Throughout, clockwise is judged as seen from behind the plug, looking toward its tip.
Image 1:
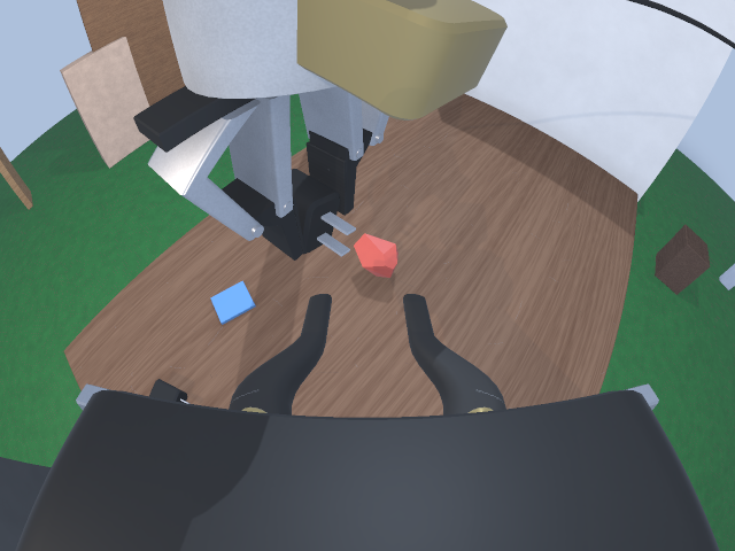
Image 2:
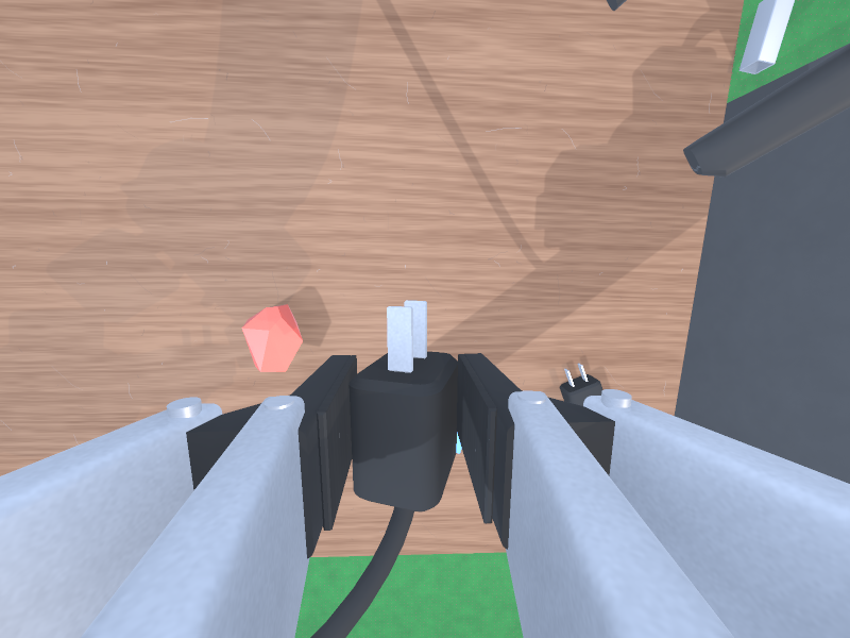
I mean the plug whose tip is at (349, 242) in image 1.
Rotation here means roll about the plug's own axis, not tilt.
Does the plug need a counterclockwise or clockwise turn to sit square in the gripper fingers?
clockwise
